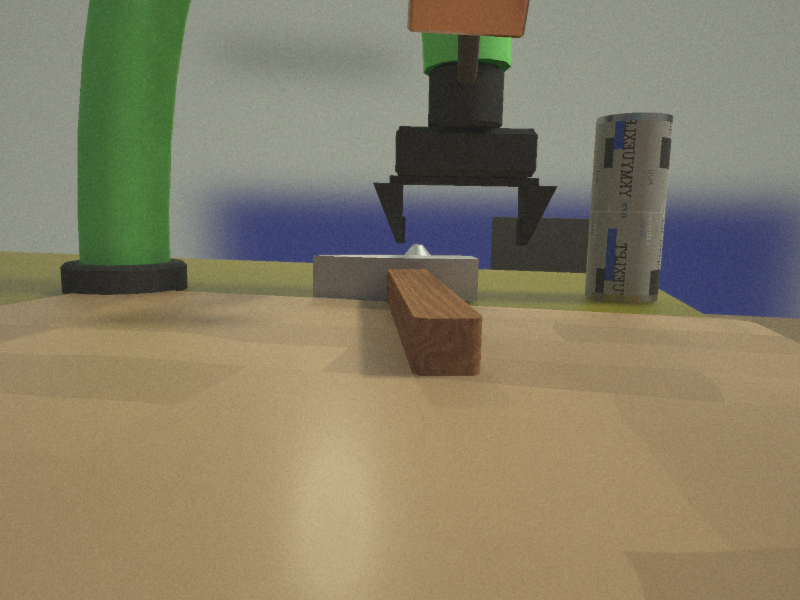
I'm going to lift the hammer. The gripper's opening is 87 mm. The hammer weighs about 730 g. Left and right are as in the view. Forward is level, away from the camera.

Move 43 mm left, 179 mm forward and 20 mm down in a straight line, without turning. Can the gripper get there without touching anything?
Yes.
